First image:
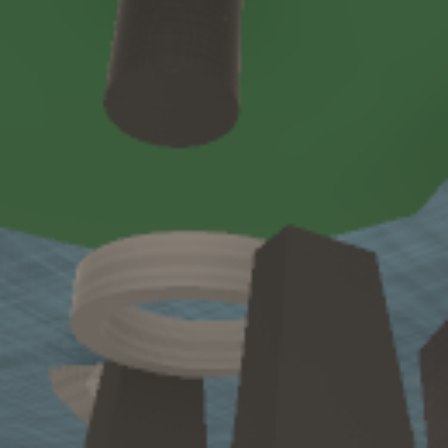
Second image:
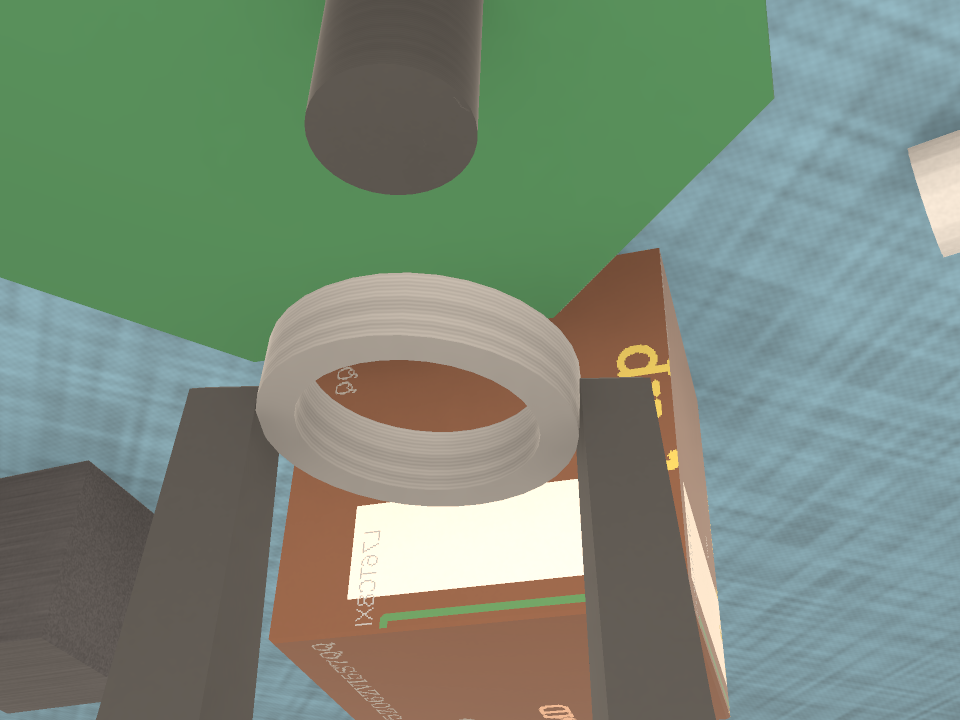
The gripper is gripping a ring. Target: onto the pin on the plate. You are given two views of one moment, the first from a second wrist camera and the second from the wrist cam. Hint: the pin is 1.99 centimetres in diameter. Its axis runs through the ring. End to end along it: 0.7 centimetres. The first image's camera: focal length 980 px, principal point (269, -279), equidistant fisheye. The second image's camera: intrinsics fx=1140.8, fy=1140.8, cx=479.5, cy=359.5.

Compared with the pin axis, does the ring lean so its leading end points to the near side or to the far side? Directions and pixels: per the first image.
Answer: Near side
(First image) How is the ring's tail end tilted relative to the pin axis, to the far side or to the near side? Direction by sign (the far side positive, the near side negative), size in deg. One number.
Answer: 3
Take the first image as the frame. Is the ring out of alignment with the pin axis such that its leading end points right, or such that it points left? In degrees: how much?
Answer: 0 degrees
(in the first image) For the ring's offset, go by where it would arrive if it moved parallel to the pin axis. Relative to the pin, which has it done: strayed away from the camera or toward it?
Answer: toward
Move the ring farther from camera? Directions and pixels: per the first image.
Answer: Yes
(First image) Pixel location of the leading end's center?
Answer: (203, 286)
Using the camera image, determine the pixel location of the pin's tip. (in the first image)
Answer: (171, 108)
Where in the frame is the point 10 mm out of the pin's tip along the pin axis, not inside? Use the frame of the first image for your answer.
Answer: (166, 163)
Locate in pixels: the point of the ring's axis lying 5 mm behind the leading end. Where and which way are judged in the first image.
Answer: (201, 321)
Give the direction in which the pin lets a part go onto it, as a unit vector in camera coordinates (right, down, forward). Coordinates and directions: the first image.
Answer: [0.00, -0.49, 0.87]
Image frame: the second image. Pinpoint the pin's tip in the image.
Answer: (391, 133)
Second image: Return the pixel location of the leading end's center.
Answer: (424, 369)
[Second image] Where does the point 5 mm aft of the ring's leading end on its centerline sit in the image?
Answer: (419, 411)
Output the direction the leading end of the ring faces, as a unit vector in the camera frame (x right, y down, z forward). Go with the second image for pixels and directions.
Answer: [0.07, -0.82, 0.57]
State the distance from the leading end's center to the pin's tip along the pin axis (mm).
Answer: 30.9
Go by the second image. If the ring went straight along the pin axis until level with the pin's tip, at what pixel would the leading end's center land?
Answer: (439, 157)
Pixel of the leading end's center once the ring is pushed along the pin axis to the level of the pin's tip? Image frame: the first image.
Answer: (212, 99)
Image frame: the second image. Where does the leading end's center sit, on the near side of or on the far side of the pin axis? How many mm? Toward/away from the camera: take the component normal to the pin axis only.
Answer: 3.0 mm to the far side
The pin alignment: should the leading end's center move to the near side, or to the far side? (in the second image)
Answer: Near side
